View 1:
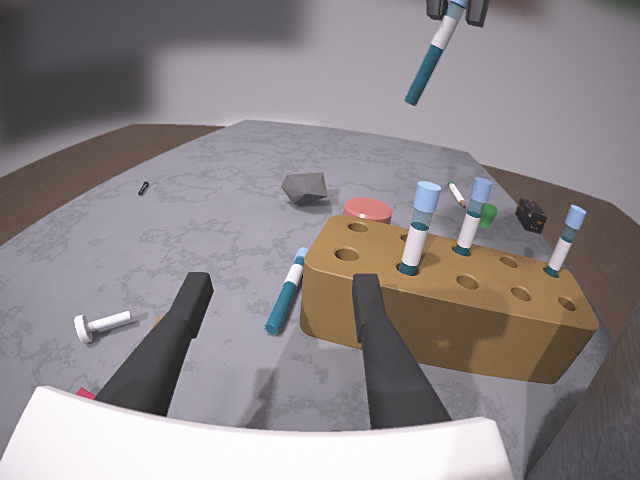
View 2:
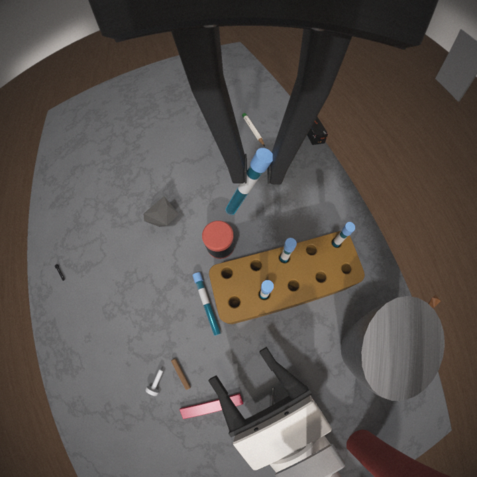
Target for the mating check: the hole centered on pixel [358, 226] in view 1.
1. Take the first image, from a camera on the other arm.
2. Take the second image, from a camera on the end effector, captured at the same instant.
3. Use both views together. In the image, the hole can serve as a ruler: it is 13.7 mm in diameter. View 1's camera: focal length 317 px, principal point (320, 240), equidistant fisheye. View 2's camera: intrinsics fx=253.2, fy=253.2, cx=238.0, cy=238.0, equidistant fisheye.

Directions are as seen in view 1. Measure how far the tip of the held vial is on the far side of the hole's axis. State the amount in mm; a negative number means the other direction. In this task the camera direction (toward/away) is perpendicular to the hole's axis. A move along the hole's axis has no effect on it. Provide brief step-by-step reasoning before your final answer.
View 1: tip at (409, 102), hole at (358, 226)
View 2: tip at (230, 211), hole at (226, 272)
Let g be the gap along the axis, d the offset away from view 1's camera, and s the offset to the right in view 1
s ≈ 20.5 mm
In view 1 it looks 88.9 mm out along the axis: 0.89 g + 0.45 d - 0.02 s = 88.9
In view 2 it looks 53.0 mm out along the axis: 0.25 g + 0.97 d - 0.02 s = 53.0
Solving: g = 83.4 mm, d = 33.6 mm
So: 33.6

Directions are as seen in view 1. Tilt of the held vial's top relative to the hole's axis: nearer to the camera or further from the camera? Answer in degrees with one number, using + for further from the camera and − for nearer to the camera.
-8

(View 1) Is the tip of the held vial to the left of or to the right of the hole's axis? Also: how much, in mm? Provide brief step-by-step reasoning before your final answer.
Tip at (409, 102), hole at (358, 226)
Gap along the axis ≈ 83.0 mm
Pushed straight in, it lands at (390, 212)
Its miss has a component of 28.6 px to the right
Scale that way ≈ 1.39 px/mm
Offset = 28.6 / 1.39 = 20.6 mm
So: 20.6 mm right

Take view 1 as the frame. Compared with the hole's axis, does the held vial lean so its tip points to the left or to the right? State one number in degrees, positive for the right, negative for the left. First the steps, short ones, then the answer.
Tip at (409, 102)
50 mm back along its center line: (441, 38)
If it were straight, that would be at (419, 32)
The difference has a component of 21.7 px to the right
At about 1.54 px/mm, that's 21.7 / 1.54 = 14.1 mm
Its top leans asin(14.1 / 50) = 16° that way, so its tip points to the left
So: -16
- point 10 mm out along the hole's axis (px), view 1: (360, 213)
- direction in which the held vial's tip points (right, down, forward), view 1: [-0.33, 0.70, 0.64]
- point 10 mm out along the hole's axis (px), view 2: (226, 270)
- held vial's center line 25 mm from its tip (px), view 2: (237, 199)
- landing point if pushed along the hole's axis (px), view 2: (234, 242)
